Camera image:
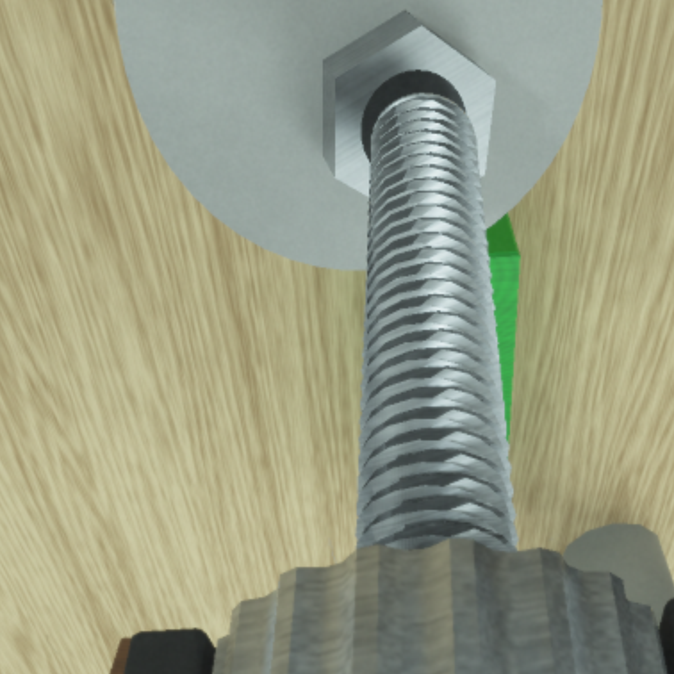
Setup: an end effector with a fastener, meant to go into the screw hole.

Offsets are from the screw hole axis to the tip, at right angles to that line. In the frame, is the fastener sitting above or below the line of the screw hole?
Above

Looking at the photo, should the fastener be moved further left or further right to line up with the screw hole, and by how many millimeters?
Further right, 1 mm

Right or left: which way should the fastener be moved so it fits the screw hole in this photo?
right

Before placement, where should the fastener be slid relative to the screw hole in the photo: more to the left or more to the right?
It should be slid more to the right.

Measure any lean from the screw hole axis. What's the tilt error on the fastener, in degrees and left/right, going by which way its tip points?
16° right

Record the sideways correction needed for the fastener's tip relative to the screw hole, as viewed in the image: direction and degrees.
Left, 16°

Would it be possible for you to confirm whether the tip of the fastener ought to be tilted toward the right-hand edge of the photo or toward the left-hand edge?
It ought to be tilted toward the left-hand edge.

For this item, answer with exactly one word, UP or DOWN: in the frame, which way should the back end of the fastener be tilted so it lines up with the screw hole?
UP
